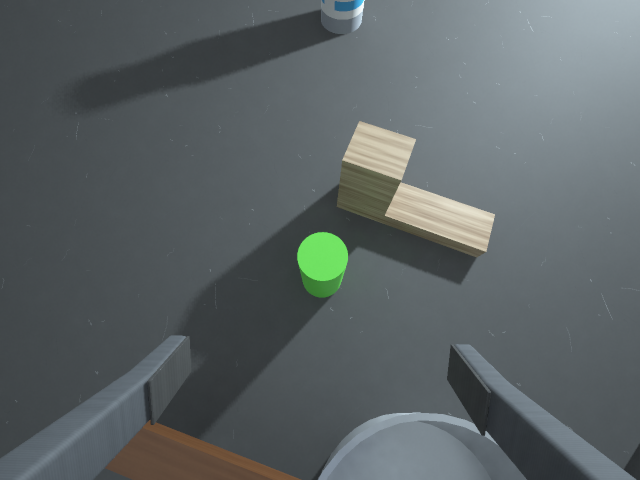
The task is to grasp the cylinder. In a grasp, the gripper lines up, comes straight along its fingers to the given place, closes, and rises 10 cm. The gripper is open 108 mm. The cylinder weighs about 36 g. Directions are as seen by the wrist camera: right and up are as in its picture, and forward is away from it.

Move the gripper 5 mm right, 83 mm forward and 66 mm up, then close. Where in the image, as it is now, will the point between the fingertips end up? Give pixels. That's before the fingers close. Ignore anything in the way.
(326, 215)

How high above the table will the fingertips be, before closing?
39 mm

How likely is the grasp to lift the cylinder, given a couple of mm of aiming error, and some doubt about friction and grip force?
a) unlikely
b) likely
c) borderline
a
